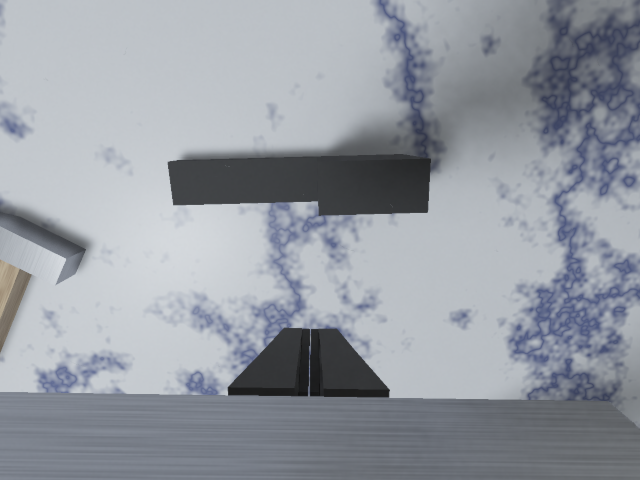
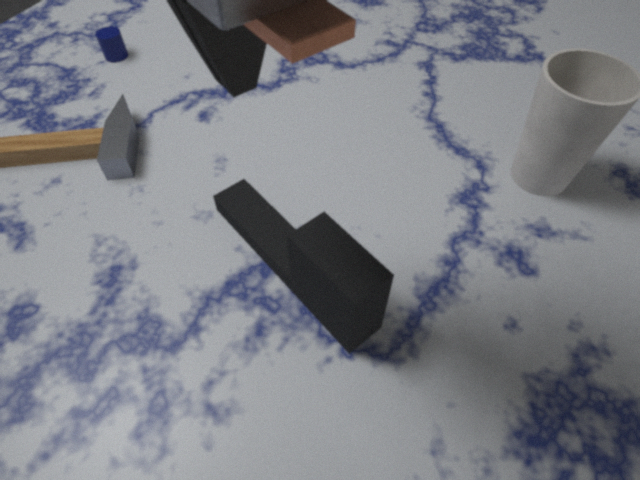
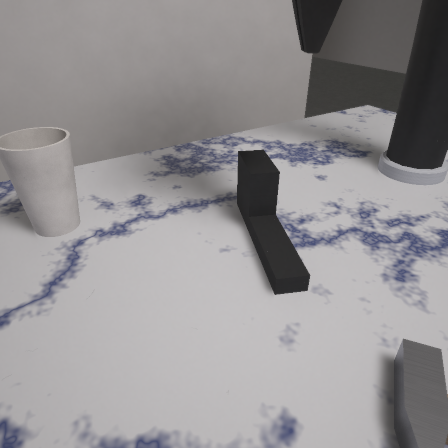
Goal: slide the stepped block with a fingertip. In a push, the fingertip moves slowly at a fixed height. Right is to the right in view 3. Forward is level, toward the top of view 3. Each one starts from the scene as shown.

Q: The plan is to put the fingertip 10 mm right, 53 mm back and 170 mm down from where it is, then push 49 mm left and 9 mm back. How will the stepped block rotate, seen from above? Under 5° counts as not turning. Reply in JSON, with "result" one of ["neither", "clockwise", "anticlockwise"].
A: {"result": "clockwise"}

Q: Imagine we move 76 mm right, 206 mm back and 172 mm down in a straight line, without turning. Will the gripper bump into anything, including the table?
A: Yes
